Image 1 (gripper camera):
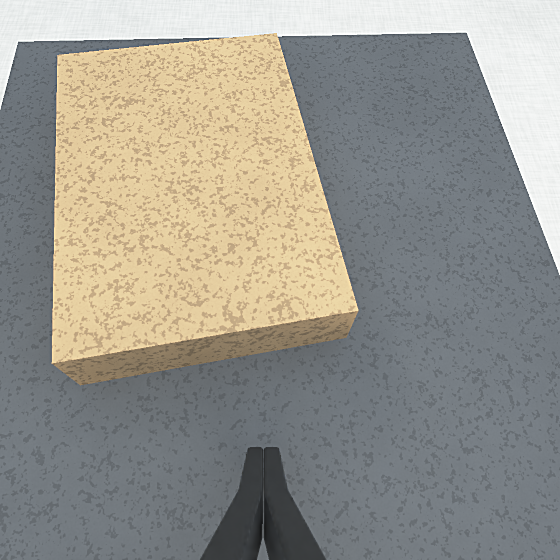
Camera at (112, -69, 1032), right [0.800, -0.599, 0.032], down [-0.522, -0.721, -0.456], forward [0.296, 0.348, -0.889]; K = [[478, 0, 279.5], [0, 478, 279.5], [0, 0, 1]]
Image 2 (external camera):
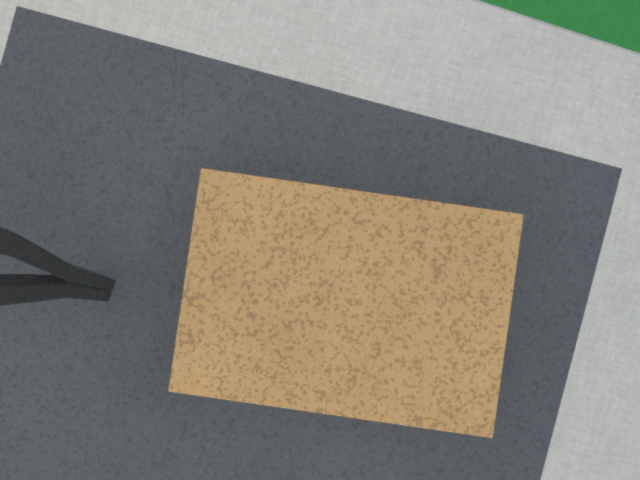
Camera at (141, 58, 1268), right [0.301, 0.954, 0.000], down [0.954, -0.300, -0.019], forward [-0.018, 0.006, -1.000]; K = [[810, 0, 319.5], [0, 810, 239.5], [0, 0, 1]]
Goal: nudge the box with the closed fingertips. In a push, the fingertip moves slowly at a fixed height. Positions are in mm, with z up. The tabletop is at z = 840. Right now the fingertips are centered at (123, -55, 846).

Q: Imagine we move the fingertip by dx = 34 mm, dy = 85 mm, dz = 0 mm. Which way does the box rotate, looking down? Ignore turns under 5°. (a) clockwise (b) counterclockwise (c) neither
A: c

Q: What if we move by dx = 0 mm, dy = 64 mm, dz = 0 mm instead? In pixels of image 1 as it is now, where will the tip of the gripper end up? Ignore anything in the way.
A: (172, 336)
